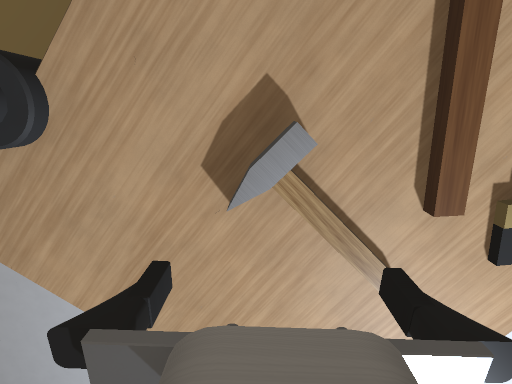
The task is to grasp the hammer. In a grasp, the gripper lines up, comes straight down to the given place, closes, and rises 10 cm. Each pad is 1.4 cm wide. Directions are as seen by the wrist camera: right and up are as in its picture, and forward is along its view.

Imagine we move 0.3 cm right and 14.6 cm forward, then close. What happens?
A finger hits the hammer on the way in.

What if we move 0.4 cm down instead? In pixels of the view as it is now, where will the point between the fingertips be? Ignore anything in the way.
[275, 285]

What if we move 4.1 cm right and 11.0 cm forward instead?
[310, 239]

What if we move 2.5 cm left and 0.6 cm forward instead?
[229, 274]

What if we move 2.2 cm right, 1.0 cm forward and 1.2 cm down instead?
[314, 294]
